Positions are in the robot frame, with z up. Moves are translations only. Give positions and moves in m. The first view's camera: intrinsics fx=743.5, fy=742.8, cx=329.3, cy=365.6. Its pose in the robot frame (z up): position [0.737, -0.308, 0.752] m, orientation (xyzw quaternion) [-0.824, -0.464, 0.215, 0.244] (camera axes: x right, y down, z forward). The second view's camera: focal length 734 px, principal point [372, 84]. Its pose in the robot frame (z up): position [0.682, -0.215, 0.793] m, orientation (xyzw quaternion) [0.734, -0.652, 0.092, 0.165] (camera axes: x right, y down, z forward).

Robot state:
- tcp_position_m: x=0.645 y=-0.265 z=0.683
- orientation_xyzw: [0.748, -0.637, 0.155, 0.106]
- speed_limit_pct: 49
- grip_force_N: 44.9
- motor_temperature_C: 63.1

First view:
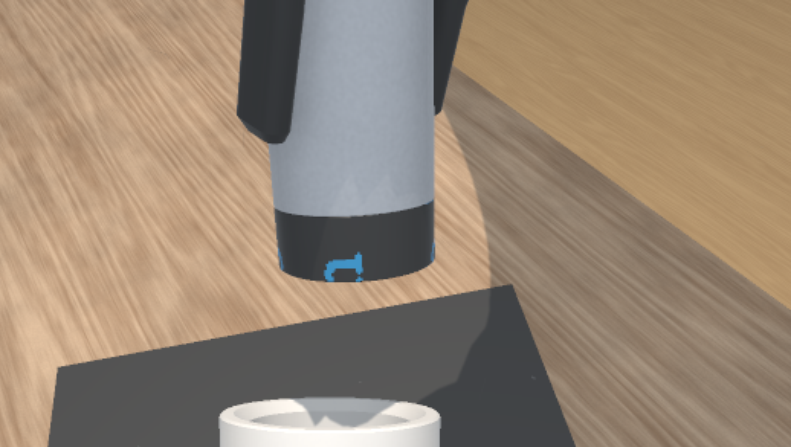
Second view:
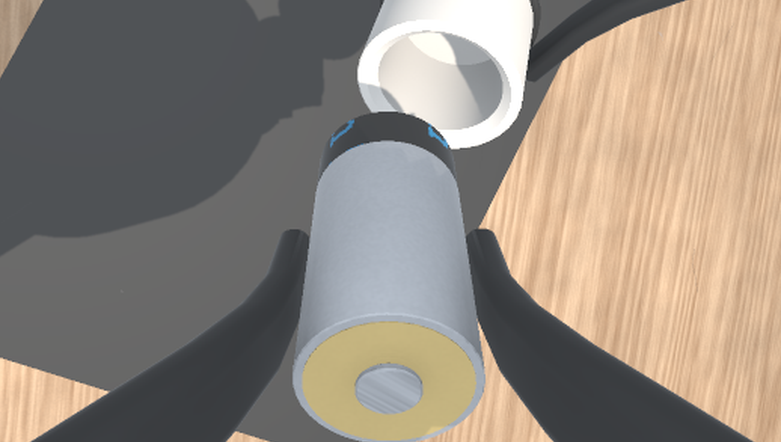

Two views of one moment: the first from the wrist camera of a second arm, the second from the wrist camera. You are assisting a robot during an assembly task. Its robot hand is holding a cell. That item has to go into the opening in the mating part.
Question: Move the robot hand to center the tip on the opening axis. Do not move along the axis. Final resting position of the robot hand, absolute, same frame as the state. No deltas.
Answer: x=0.645 y=-0.270 z=0.686
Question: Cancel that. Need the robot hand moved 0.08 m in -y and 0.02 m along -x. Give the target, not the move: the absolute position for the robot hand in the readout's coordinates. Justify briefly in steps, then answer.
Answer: Now at x=0.645 y=-0.265 z=0.683
Move by x=-0.020 y=-0.080 z=0.000
x: 0.645 - 0.020 = 0.625
y: -0.265 - 0.080 = -0.345
z: 0.683 + 0.000 = 0.683
Final answer: x=0.625 y=-0.345 z=0.683
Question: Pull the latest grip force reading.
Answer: 44.9 N
